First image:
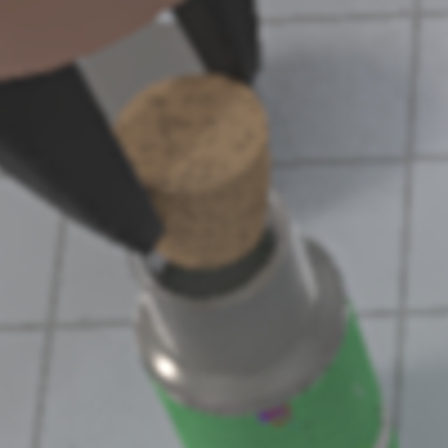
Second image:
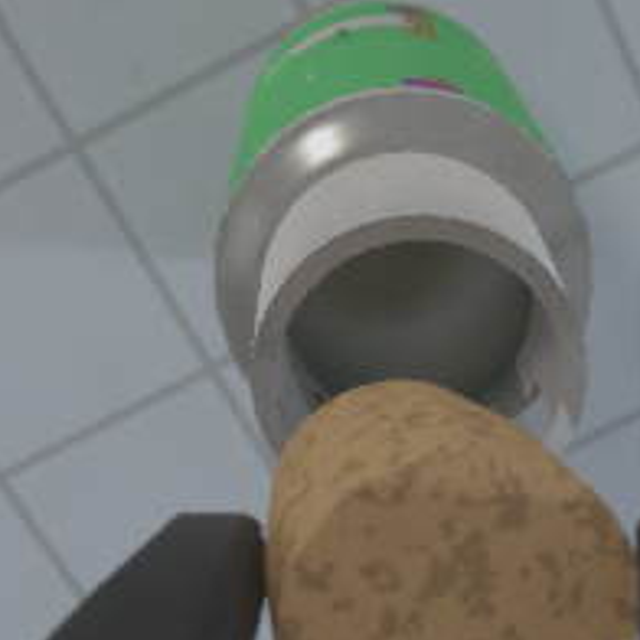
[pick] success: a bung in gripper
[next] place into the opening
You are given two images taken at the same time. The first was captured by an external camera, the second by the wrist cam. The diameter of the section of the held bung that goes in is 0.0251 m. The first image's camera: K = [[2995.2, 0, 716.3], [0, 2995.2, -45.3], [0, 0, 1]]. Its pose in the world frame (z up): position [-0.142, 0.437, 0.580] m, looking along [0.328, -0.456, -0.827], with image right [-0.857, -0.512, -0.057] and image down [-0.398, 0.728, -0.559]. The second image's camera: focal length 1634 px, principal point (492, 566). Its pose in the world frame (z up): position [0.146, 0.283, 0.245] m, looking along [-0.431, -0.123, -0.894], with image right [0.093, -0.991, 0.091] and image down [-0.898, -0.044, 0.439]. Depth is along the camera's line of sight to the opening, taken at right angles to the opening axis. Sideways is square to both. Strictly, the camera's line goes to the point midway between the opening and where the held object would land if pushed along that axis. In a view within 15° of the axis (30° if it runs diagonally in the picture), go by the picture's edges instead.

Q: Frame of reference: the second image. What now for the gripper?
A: Tilt the bung's tail end 10° left, pivoting on its leading end. Shift the bung 4 mm right and 5 mm to the near side. Then guide it straight in.
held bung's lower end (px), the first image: (208, 220)
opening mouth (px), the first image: (208, 236)
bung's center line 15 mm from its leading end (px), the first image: (197, 167)
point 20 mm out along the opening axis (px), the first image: (186, 181)
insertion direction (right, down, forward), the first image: [0.06, 0.56, 0.83]
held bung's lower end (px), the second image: (393, 498)
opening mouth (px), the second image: (420, 381)
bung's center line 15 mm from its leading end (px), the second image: (433, 572)
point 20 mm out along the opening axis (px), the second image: (433, 466)
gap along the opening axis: 15 mm
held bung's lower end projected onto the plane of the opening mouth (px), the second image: (387, 435)
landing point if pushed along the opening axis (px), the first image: (223, 259)

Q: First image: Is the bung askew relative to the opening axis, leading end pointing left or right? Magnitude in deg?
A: 7° left
